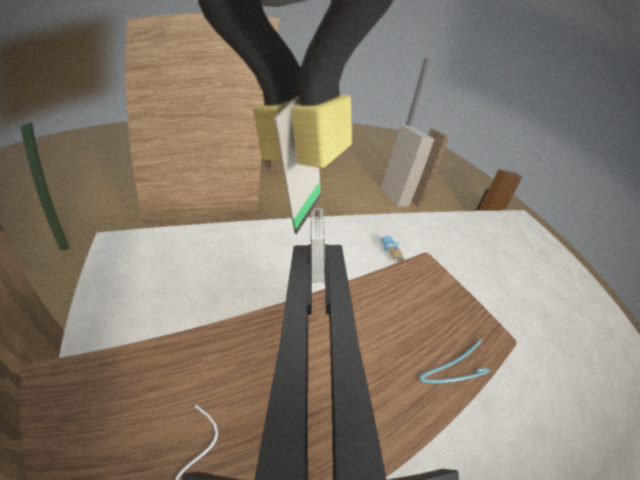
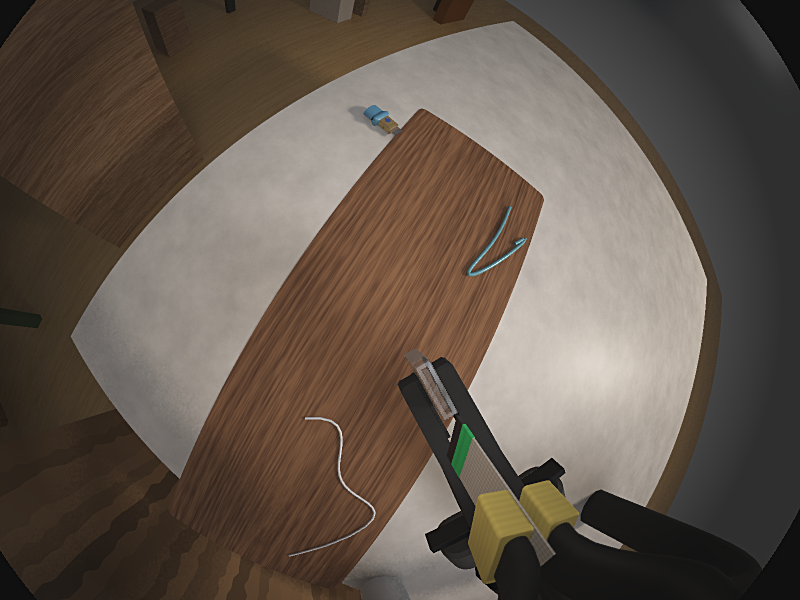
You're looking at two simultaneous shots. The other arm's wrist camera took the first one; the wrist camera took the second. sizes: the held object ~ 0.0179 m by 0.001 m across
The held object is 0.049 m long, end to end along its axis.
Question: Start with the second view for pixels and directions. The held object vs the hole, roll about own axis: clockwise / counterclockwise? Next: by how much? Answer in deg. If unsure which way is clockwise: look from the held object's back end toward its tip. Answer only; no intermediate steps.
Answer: clockwise, 29.0°

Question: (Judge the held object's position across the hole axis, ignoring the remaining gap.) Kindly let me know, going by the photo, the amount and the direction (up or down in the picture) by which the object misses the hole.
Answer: Down, 11.9 mm

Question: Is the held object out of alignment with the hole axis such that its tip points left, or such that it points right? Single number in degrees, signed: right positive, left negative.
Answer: -9.4

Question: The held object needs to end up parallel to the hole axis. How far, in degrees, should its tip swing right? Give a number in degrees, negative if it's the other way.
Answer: 9.4

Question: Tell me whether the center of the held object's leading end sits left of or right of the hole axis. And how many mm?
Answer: right, 2.6 mm

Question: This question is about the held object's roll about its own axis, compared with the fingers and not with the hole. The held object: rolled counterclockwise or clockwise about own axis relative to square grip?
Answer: clockwise

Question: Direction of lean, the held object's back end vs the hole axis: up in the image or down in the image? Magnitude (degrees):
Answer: down, 19.0°
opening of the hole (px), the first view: (317, 222)
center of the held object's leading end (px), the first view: (307, 215)
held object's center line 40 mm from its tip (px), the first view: (299, 128)
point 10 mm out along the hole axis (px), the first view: (316, 202)
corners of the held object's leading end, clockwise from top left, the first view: (318, 197), (320, 198), (296, 234), (294, 233)
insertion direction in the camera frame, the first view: [0.02, 0.77, 0.64]
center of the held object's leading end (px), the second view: (452, 436)
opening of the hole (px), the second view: (437, 391)
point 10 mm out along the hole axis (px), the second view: (445, 400)
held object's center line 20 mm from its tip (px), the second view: (481, 483)
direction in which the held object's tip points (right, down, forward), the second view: [-0.24, -0.31, 0.92]
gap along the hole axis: 11.9 mm
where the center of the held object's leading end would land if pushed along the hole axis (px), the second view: (443, 422)
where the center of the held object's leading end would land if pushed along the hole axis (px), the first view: (308, 239)
